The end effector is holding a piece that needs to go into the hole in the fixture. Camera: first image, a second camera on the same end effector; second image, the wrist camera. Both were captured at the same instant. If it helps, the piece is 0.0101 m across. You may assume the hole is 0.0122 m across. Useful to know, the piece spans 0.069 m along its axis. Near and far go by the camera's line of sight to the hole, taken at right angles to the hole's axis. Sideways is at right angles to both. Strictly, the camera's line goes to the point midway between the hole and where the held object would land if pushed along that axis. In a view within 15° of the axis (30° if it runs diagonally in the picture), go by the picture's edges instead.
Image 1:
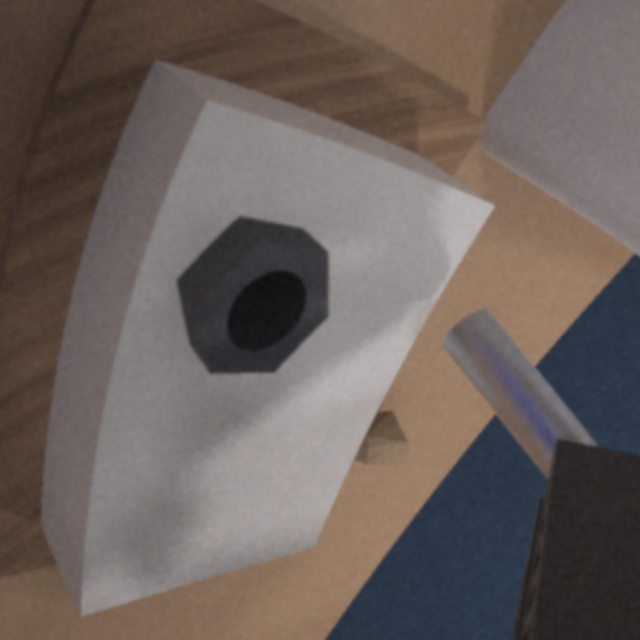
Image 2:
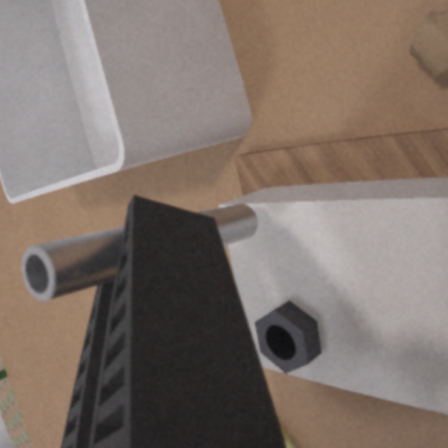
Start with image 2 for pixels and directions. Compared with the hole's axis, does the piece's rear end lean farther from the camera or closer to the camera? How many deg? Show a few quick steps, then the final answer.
If it were straight, the piece would be seen about 47° from end-on
It's seen about 32° from end-on
Its rear end leans 47 - 32 = 15° closer to the camera, so its leading end points farther from the camera
So: 15° closer

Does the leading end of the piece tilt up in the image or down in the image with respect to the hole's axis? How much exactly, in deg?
2° down

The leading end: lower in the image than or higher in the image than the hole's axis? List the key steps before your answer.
Leading end at (242, 221), hole at (280, 342)
Gap along the axis ≈ 3.3 mm
Pushed straight in, it lands at (250, 218)
Its miss has a component of 123.6 px up in the image
Scale that way ≈ 3.41 px/mm
Offset = 123.6 / 3.41 = 36.2 mm
So: higher

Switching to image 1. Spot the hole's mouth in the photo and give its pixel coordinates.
(267, 311)

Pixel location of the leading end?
(465, 328)

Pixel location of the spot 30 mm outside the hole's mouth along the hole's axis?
(397, 455)

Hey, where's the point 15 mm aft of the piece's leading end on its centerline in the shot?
(517, 393)

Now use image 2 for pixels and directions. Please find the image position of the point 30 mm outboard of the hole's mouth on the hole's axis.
(209, 391)

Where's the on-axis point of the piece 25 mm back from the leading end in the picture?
(188, 235)

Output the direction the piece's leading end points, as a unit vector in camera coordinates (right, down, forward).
[0.62, -0.18, 0.77]

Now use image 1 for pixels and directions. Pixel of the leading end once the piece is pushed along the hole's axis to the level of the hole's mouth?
(454, 318)

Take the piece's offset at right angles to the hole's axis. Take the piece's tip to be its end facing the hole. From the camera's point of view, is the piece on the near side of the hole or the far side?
The far side.

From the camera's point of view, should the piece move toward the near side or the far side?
Toward the near side.
